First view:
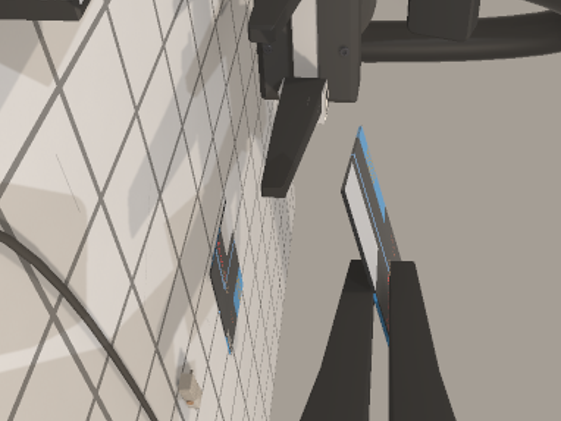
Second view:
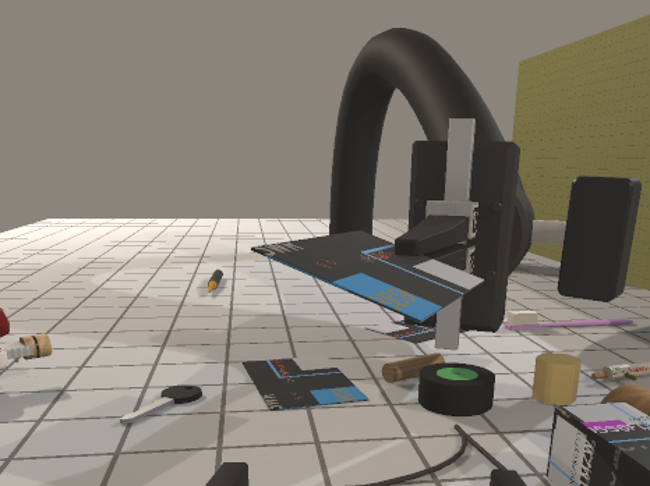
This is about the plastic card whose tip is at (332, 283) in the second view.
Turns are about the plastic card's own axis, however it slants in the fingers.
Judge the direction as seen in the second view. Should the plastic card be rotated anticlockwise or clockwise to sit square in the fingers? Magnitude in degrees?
17 deg anticlockwise

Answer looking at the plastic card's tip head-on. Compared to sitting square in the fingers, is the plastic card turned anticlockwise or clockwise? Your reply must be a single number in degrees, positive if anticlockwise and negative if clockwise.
-17

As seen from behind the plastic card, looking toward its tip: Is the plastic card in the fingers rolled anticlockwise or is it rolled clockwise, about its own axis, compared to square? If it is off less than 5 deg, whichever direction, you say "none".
anticlockwise

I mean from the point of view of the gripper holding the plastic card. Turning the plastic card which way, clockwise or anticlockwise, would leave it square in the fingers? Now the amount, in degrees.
17 deg clockwise
